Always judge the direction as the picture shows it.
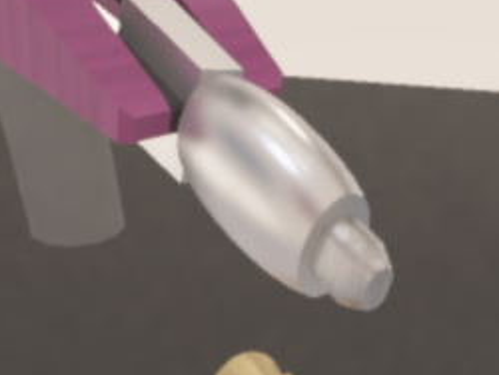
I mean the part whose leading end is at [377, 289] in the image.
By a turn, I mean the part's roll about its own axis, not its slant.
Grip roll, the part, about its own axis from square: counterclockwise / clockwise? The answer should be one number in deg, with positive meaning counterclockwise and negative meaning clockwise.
-10
